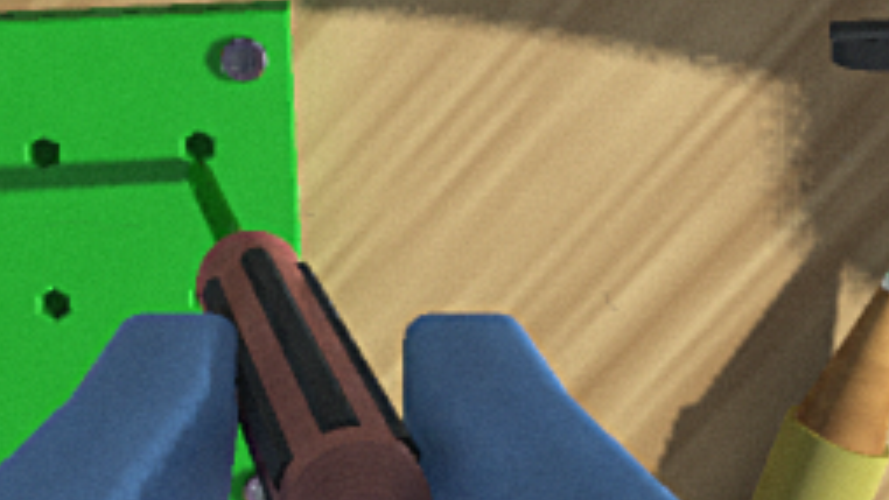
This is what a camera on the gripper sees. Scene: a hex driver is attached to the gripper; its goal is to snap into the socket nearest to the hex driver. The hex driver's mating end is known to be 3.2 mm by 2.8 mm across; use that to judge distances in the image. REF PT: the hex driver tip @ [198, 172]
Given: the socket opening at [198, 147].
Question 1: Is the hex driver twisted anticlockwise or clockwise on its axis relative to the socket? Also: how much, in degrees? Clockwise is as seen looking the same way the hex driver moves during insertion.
Unclear from this view: probably between 19° clockwise and 13° anticlockwise. I'd look again from closer, or from another side.

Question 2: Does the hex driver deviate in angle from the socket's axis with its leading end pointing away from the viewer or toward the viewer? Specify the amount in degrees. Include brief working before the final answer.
Leading end at [198, 172]
50 mm back along its center line: [262, 309]
If it were straight, that would be at [162, 319]
The difference has a component of 30.3 px toward the viewer
At about 10.51 px/mm, that's 30.3 / 10.51 = 2.9 mm
Its back end leans asin(2.9 / 50) = 3° that way, so its leading end points away from the viewer
=> 3° away

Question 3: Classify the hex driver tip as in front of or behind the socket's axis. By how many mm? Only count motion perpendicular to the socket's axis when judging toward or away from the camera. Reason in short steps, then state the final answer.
Leading end at [198, 172], socket at [198, 147]
Gap along the axis ≈ 1.5 mm
Pushed straight in, it lands at [199, 169]
Its miss has a component of 20.9 px away from the viewer
Scale that way ≈ 8.18 px/mm
Offset = 20.9 / 8.18 = 2.6 mm
=> 2.6 mm behind

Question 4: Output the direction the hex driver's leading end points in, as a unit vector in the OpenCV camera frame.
[-0.18, -0.17, 0.97]

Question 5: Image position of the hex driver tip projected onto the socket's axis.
[197, 150]
